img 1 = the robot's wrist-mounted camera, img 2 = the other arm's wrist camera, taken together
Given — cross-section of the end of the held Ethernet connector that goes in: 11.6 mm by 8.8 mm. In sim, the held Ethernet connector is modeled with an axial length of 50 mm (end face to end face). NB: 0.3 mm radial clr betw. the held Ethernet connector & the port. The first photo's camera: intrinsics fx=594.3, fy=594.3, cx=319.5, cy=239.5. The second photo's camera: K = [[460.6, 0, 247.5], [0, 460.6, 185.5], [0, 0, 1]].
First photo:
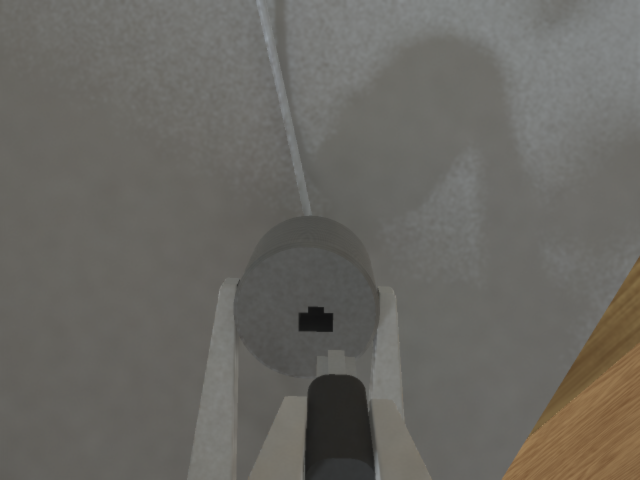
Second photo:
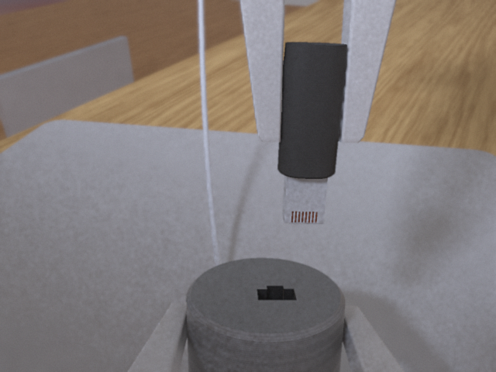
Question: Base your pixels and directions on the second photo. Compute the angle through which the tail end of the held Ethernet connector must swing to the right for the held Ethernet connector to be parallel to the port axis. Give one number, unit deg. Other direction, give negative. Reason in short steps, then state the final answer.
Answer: Tip at (302, 219)
50 mm back along its center line: (315, 45)
If it were straight, that would be at (310, 44)
The difference has a component of 4.7 px to the right
At about 3.8 px/mm, that's 4.7 / 3.8 = 1.2 mm
Its tail end leans asin(1.2 / 50) = 1° that way, so its tip points to the left
Final answer: -1
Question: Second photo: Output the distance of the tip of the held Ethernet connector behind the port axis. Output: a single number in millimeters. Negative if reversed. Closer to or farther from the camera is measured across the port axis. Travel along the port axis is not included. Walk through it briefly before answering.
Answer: The second photo: tip at (302, 219), port at (276, 294)
The first photo: tip at (335, 365), port at (315, 322)
Let g be the gap along the axis, d the offset away from the second photo's camera, and s the offset to the right in the second photo
s ≈ 7.1 mm
In the second photo it looks 22.3 mm out along the axis: 0.87 g + 0.49 d - 0.01 s = 22.3
In the first photo it looks 12.8 mm out along the axis: 0.39 g - 0.92 d + 0.07 s = 12.8
Solving: g = 26.8 mm, d = -2.0 mm
Final answer: -2.0
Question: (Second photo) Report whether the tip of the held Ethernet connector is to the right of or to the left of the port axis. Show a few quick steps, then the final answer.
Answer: Tip at (302, 219), port at (276, 294)
Gap along the axis ≈ 26.8 mm
Pushed straight in, it lands at (298, 299)
Its miss has a component of 22.4 px to the right
Scale that way ≈ 3.15 px/mm
Offset = 22.4 / 3.15 = 7.1 mm
Final answer: Right
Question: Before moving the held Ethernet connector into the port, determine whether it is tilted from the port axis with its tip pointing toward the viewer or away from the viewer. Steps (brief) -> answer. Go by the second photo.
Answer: If it were straight, the held Ethernet connector would be seen about 70° from end-on
It's seen about 66° from end-on
Its tail end leans 70 - 66 = 4° toward the viewer, so its tip points away from the viewer
Final answer: Away
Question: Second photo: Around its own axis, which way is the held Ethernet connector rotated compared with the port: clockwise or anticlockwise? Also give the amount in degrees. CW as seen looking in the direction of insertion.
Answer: Clockwise, 1 deg
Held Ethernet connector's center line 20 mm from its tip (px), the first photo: (337, 403)
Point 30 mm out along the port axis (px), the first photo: (313, 361)
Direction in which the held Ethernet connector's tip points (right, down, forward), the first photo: [0.00, -0.32, 0.95]
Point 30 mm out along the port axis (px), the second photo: (279, 206)
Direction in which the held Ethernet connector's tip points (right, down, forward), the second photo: [-0.03, 0.94, 0.35]
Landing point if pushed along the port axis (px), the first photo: (335, 330)
